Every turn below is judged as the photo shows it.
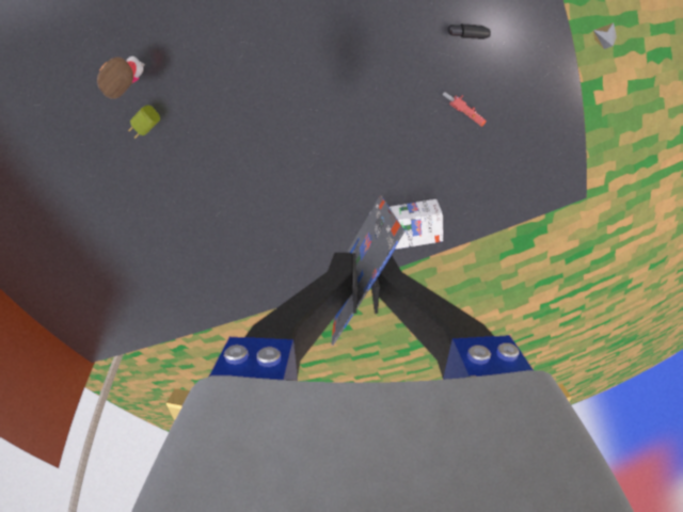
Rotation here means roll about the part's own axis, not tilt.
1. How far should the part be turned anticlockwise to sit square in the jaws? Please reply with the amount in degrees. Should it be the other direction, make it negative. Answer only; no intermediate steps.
+28
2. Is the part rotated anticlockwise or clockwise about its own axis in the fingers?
clockwise
